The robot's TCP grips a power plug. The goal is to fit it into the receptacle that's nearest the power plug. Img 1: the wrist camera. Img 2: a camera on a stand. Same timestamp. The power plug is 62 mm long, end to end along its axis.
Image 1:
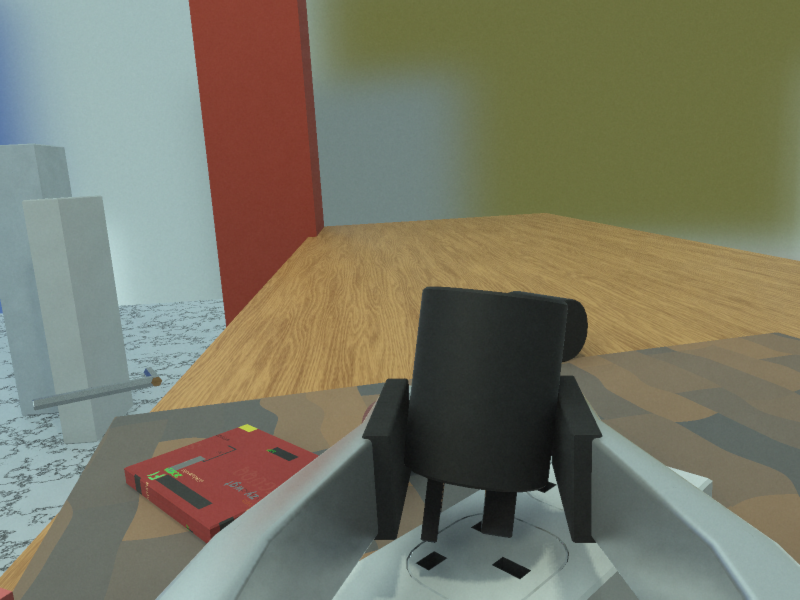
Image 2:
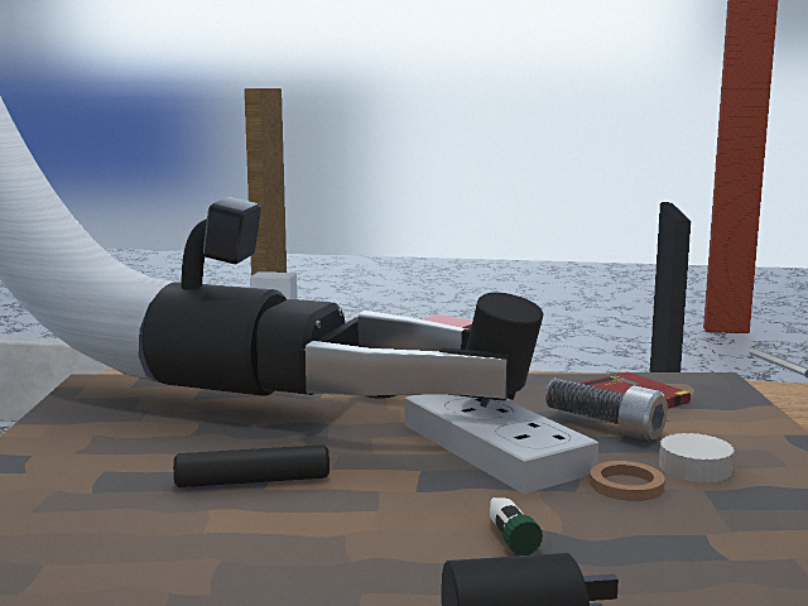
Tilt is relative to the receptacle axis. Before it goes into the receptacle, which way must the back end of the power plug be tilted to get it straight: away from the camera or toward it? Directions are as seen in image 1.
The back end must be tilted 13° toward the camera.

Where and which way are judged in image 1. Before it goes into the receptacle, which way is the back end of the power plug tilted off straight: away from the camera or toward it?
The back end is tilted 13° away from the camera.

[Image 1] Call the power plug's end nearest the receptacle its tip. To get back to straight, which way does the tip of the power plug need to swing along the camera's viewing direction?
Away from the camera

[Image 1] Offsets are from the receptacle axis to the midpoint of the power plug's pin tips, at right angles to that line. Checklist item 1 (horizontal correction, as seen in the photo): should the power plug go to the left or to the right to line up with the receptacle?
Right

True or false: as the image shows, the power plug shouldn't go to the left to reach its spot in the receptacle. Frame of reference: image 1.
True

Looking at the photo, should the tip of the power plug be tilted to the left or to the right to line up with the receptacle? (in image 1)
To the right.

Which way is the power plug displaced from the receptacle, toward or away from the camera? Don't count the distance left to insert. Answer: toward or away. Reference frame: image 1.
away
